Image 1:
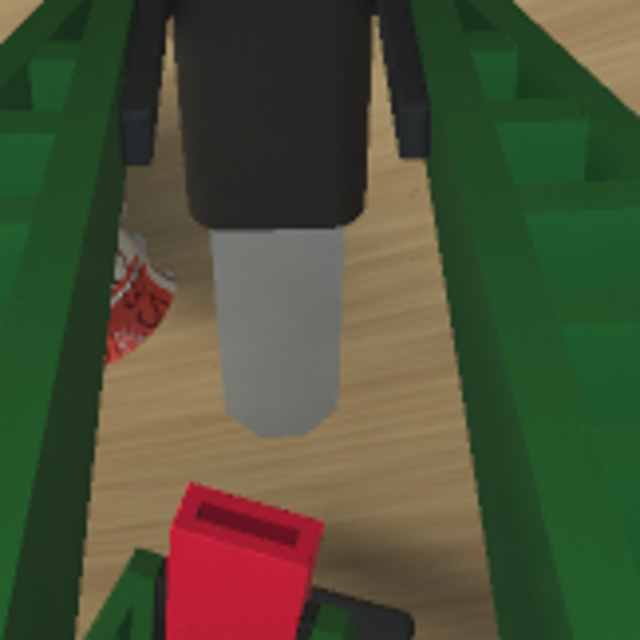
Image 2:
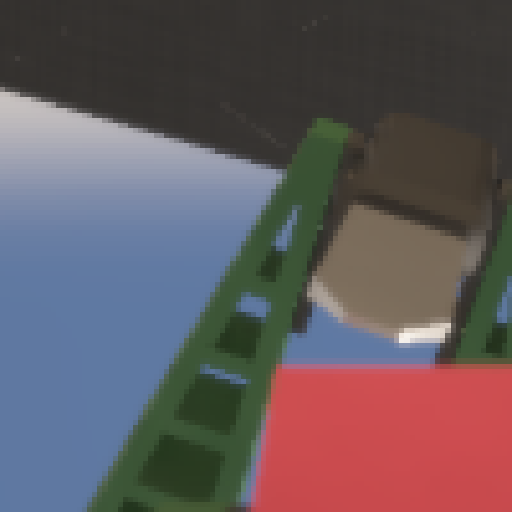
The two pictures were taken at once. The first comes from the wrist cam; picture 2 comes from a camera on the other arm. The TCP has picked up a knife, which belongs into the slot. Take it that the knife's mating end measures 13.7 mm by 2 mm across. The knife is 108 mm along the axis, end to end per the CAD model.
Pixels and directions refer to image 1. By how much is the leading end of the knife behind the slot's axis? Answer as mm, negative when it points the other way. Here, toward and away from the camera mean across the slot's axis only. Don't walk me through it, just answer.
-3.0
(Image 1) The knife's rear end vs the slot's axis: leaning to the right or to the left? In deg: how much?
4° left
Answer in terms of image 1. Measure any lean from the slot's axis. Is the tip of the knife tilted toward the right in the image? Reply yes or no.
yes
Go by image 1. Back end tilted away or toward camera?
toward
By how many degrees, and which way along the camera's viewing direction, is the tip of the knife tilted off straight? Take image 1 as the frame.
4° away from the camera
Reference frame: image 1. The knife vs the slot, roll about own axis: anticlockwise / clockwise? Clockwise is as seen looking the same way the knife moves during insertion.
anticlockwise
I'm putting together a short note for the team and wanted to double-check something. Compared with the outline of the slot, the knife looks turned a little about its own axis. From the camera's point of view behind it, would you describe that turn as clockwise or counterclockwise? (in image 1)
Counterclockwise
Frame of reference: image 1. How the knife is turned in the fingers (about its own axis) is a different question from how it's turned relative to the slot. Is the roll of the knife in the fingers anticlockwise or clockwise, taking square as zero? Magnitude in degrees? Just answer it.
0°
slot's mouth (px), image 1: (247, 524)
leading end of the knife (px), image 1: (281, 434)
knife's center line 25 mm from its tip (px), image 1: (279, 330)
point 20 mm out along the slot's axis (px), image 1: (256, 453)
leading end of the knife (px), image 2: (372, 327)
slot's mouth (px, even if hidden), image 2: (409, 417)
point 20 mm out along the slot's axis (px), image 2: (409, 337)
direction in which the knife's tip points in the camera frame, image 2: [-0.06, 0.24, -0.97]
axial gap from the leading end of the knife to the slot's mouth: 30.6 mm
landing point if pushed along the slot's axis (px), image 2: (365, 447)
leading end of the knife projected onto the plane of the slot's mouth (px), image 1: (265, 545)
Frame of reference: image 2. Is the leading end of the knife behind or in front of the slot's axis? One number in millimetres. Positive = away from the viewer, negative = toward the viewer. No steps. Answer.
+2.6
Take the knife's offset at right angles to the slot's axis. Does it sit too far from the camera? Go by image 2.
Yes.
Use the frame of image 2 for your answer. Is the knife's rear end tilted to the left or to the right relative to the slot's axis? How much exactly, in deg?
4° right
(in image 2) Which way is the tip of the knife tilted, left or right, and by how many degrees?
Left, 4 degrees
